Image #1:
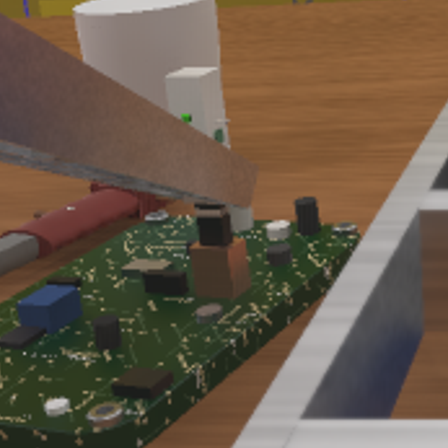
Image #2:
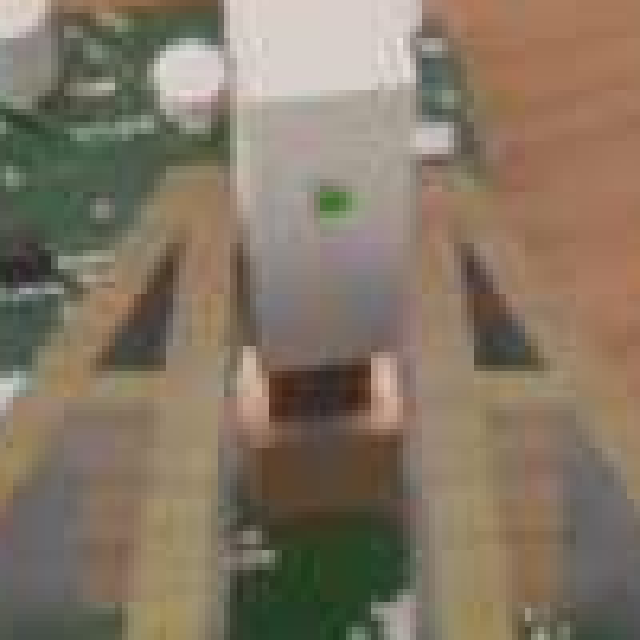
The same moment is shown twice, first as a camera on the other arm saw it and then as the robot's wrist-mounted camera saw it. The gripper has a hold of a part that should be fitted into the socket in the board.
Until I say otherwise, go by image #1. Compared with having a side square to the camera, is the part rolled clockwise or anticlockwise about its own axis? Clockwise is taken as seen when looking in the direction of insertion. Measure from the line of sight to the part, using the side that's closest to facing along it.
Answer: clockwise

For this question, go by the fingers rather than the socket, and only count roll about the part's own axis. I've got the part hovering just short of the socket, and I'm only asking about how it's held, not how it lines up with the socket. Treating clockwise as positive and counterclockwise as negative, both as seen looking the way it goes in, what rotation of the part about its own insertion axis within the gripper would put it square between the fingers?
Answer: 8°

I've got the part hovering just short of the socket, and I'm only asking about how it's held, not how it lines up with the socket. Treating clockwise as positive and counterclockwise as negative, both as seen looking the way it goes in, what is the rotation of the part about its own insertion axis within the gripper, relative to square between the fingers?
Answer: -8°

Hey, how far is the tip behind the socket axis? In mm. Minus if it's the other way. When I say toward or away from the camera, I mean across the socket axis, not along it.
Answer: -0.1

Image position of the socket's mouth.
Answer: [217, 242]

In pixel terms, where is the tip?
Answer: [216, 242]

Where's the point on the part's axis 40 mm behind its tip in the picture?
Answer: [191, 73]

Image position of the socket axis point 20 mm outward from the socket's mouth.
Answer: [205, 159]

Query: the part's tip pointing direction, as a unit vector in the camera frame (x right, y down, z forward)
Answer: [0.08, 0.97, 0.24]

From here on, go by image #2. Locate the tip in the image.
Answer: [319, 389]

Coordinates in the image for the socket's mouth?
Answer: [319, 389]

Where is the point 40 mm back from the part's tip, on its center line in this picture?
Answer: [319, 35]

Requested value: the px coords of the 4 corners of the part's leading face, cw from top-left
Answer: [268, 372], [363, 360], [371, 405], [275, 418]

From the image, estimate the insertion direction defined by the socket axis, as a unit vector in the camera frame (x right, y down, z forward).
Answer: [0.00, 0.54, 0.84]

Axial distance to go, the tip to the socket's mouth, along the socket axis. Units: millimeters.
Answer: 0.2 mm

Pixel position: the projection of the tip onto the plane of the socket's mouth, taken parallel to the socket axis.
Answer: [319, 390]

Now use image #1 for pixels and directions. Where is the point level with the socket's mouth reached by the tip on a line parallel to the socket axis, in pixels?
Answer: [217, 243]
